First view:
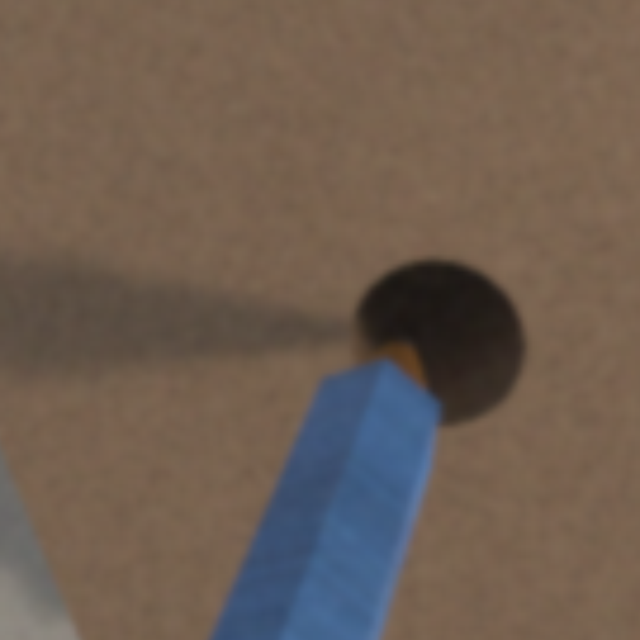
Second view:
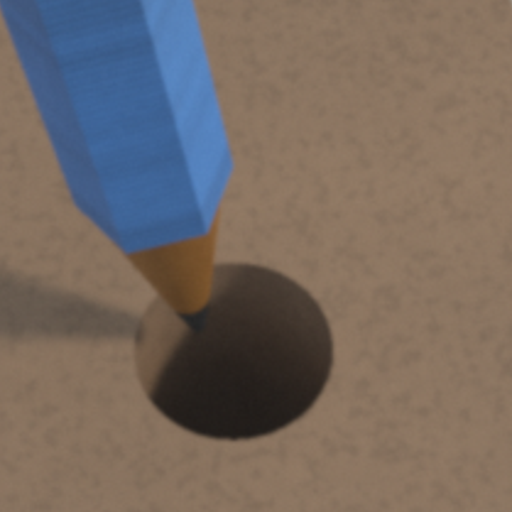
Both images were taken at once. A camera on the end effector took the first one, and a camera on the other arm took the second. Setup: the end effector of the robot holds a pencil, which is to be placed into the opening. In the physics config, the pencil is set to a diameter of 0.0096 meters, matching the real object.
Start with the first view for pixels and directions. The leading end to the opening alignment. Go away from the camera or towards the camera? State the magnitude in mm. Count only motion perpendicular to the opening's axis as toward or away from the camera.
away, 0.5 mm
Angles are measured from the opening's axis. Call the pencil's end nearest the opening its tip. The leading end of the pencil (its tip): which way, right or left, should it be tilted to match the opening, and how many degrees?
Left, 7°
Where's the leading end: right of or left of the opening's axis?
left
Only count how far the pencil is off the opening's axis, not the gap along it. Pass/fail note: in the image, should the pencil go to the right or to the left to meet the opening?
To the right
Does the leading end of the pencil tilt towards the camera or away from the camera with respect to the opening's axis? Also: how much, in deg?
0°
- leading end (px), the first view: (405, 342)
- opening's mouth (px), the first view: (437, 343)
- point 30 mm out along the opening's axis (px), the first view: (441, 496)
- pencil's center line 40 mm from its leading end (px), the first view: (328, 553)
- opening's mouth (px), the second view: (233, 349)
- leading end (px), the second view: (197, 326)
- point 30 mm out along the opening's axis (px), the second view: (221, 91)
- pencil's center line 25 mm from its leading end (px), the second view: (129, 109)
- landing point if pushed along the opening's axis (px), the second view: (198, 337)
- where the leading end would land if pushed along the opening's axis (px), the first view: (405, 335)
